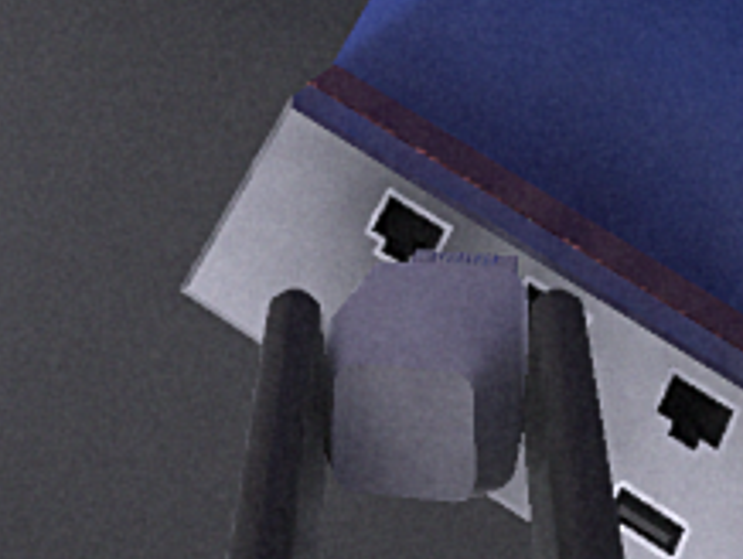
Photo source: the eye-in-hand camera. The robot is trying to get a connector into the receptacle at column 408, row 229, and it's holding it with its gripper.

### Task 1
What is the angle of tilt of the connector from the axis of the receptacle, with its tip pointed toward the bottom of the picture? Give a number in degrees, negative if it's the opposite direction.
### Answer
-1
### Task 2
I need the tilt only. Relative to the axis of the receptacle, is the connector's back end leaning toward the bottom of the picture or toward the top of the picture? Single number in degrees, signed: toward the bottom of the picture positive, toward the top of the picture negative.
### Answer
+1
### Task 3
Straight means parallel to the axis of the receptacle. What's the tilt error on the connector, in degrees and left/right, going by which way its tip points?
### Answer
11° right
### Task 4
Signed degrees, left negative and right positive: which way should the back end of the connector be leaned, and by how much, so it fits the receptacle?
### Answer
+11°
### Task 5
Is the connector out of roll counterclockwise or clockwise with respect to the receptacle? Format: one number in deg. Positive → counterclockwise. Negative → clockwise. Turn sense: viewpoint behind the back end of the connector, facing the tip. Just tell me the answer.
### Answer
+30
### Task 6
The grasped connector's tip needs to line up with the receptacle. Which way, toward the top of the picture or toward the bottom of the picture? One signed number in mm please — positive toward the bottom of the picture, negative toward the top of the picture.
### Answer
+10.2
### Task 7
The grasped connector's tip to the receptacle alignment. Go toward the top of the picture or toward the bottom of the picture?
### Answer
Down
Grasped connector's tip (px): (467, 284)
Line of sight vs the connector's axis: 19°
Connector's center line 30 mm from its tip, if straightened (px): (484, 396)
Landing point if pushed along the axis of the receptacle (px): (450, 171)
